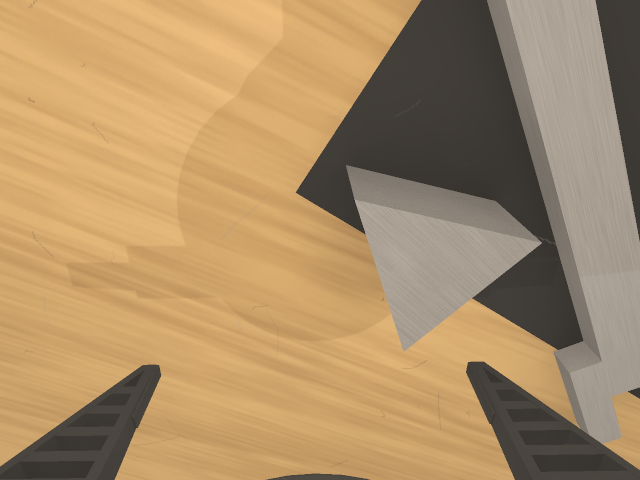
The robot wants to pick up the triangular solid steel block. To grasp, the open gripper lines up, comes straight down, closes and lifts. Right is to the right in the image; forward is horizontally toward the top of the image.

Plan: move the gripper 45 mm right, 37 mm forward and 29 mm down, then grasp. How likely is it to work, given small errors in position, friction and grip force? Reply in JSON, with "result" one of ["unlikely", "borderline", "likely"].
{"result": "borderline"}
